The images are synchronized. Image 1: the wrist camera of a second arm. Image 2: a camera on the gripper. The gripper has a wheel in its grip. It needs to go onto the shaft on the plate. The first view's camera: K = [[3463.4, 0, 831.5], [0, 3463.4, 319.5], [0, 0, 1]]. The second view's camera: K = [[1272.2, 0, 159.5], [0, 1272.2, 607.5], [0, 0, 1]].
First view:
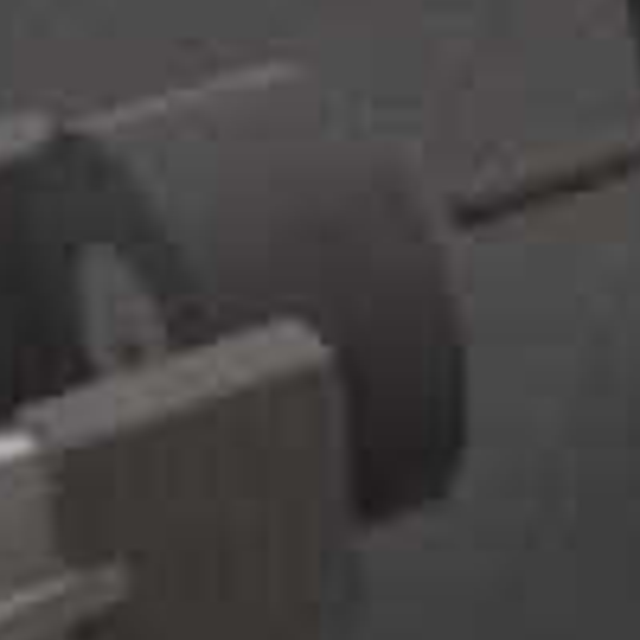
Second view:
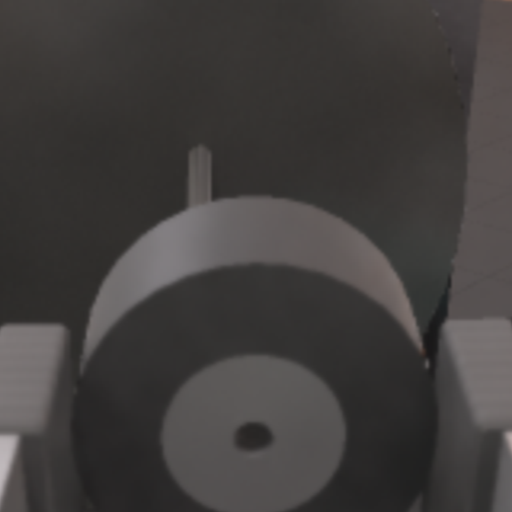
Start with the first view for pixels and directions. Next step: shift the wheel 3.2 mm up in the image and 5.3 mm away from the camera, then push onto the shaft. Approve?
Yes. It's already straight, so go ahead.
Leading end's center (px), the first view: (355, 286)
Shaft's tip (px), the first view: (455, 209)
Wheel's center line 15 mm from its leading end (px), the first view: (180, 345)
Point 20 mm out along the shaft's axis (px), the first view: (233, 283)
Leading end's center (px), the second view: (249, 356)
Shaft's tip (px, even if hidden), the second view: (195, 310)
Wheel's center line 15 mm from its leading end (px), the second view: (252, 420)
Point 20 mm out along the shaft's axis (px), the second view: (192, 386)
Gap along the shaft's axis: 12.6 mm
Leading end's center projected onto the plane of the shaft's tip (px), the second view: (247, 310)
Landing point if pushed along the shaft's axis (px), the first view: (495, 239)
